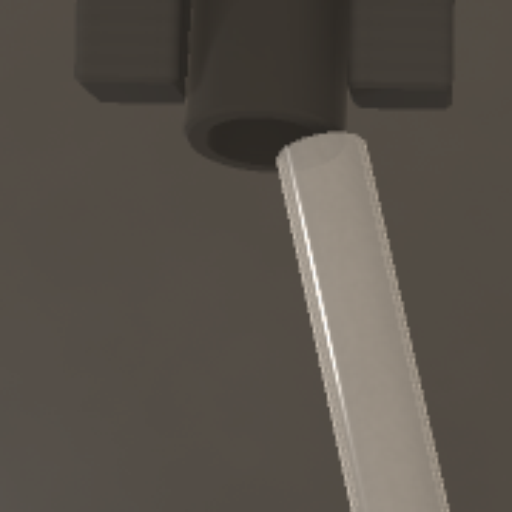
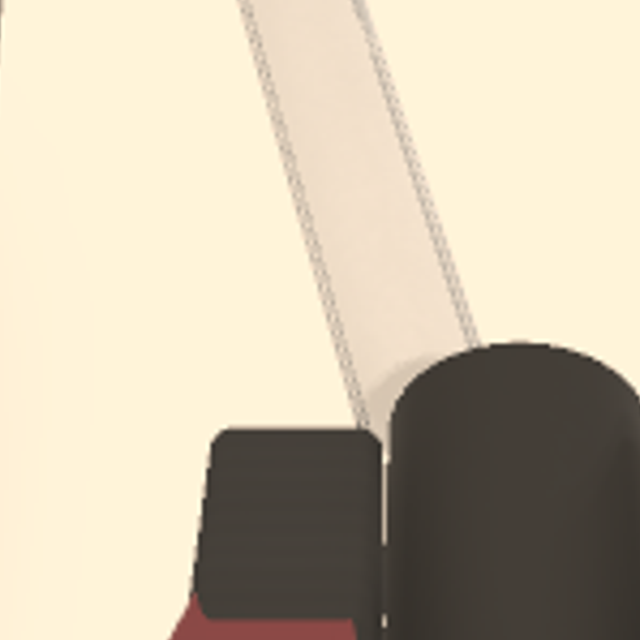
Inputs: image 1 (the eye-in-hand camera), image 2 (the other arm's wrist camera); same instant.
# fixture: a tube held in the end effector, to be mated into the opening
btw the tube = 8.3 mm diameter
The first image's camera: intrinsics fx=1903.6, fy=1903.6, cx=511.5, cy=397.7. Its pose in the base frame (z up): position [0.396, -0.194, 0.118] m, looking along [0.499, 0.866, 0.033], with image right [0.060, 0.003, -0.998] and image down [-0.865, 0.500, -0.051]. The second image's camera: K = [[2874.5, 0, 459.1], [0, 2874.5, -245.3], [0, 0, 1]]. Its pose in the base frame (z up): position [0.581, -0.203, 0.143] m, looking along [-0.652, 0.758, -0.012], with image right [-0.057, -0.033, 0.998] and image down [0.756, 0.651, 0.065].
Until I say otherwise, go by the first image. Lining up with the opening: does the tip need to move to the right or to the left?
left
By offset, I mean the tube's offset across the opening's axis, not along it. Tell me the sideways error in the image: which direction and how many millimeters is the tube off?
Right, 5.2 mm
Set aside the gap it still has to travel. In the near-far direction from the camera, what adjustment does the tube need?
Move it farther from the camera.
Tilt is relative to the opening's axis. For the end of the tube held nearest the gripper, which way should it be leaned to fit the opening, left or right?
left
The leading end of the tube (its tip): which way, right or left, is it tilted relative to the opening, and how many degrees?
Left, 14°
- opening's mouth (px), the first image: (264, 142)
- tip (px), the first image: (321, 152)
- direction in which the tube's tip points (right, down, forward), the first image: [-0.23, -0.94, 0.25]
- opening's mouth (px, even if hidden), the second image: (518, 427)
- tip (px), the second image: (426, 405)
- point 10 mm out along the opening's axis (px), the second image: (515, 299)
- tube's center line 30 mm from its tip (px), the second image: (322, 69)
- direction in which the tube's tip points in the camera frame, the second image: [0.24, 0.56, -0.80]
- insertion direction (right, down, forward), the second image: [0.00, 0.58, -0.81]
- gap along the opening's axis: 1.1 mm
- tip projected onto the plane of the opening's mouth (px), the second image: (425, 420)
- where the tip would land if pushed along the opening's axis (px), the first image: (322, 141)
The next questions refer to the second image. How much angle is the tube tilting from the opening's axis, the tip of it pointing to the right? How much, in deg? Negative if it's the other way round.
14
